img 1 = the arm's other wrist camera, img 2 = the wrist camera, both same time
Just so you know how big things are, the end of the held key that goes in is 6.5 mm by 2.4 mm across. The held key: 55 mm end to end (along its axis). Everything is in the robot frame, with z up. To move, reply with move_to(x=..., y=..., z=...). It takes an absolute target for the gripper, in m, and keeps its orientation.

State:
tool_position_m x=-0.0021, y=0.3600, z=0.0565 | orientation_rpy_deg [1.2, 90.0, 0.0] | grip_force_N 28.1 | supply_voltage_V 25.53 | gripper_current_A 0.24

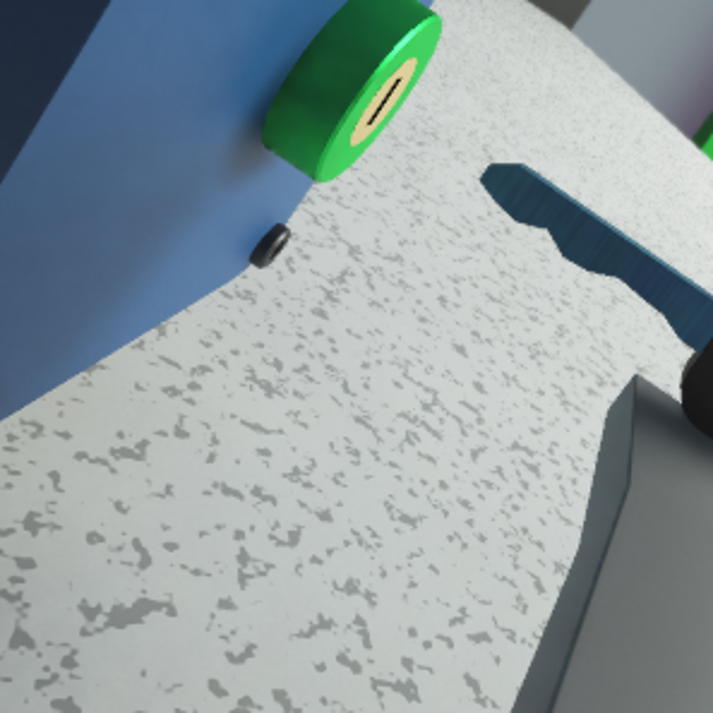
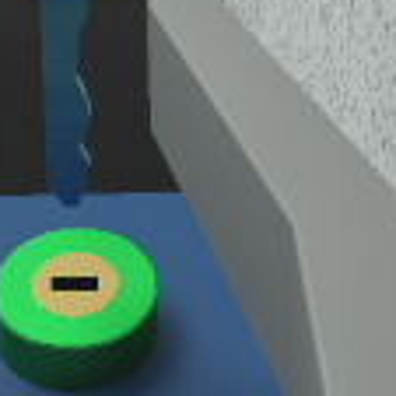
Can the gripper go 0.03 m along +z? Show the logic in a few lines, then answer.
Now at x=-0.0021, y=0.3600, z=0.0565
Move by x=0.0000, y=0.0000, z=0.0300
x: -0.0021 + 0.0000 = -0.0021
y: 0.3600 + 0.0000 = 0.3600
z: 0.0565 + 0.0300 = 0.0865
=> move_to(x=-0.0021, y=0.3600, z=0.0865)
